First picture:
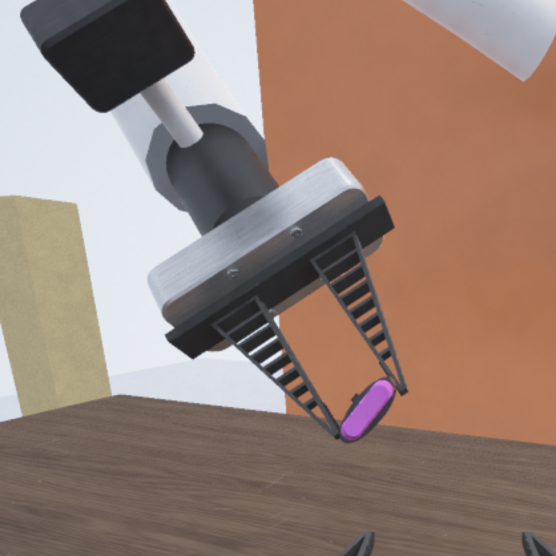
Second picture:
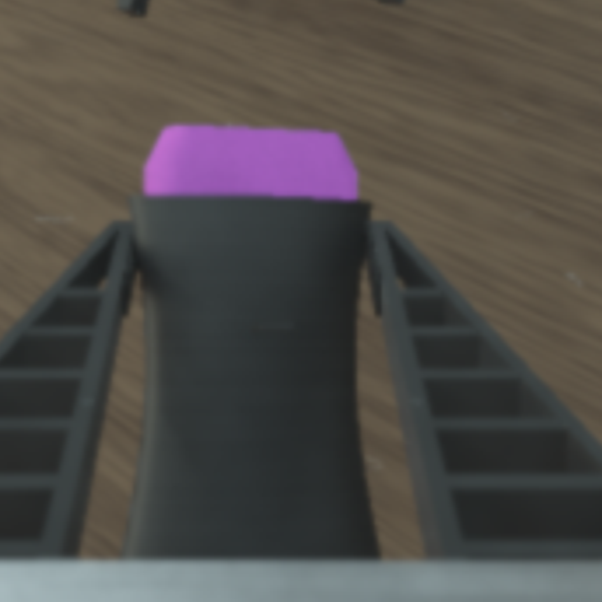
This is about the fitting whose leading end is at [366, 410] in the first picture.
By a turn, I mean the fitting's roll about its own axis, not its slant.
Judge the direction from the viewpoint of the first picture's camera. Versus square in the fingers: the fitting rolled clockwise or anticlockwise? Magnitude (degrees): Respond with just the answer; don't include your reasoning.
anticlockwise, 18 deg

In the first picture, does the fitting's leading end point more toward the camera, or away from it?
toward

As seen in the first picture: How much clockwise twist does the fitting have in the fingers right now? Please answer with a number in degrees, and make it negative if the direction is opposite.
-18
